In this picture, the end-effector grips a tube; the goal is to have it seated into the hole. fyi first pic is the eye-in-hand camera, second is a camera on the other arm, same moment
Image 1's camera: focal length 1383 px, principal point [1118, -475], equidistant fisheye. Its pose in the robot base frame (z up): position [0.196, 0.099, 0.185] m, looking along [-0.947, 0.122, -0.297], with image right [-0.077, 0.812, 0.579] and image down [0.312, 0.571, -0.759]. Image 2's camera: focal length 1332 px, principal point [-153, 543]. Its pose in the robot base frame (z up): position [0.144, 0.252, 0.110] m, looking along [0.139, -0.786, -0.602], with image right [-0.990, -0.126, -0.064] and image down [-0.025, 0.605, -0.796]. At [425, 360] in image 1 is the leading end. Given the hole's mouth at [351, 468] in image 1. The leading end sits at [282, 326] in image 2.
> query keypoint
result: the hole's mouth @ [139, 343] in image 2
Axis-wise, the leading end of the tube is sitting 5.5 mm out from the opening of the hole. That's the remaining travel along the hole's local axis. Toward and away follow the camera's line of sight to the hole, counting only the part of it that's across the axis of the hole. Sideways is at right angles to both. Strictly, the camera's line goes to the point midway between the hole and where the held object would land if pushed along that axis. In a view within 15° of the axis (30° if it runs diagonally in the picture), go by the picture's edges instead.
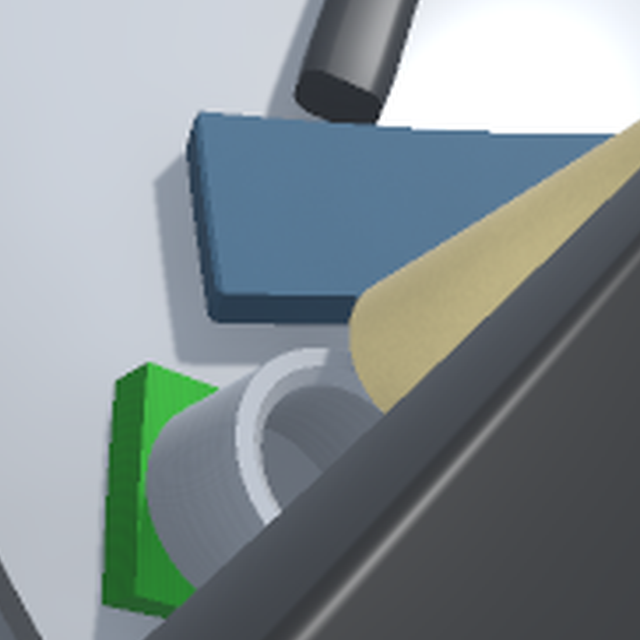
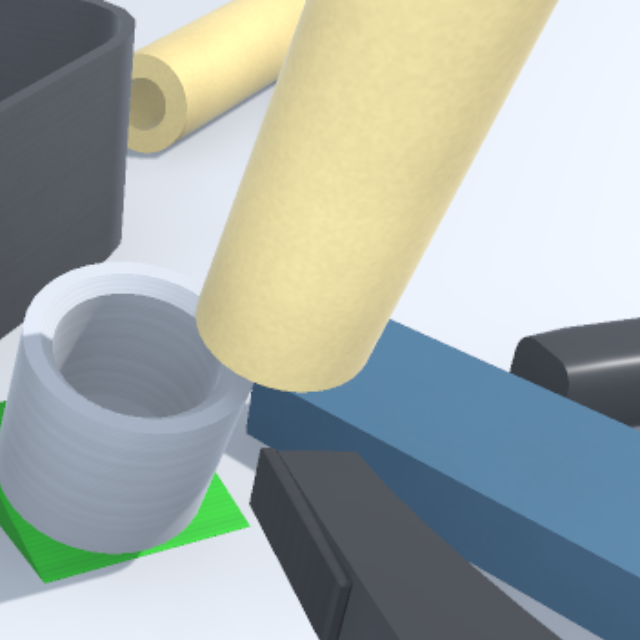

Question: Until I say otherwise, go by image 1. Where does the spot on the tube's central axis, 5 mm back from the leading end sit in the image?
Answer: [448, 347]
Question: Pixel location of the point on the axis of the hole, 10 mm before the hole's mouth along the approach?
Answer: [397, 447]
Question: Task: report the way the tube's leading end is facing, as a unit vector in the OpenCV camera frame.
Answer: [-0.79, 0.60, 0.11]
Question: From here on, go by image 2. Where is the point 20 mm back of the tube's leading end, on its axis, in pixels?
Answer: [340, 195]
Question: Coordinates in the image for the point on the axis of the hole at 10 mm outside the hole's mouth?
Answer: [159, 284]
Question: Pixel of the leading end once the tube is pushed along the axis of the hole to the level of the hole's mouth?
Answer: [268, 358]
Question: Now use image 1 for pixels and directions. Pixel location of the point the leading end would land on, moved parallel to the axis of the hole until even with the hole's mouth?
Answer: [400, 373]
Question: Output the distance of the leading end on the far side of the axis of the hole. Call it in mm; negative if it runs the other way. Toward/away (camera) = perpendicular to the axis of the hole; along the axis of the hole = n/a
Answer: 14.1
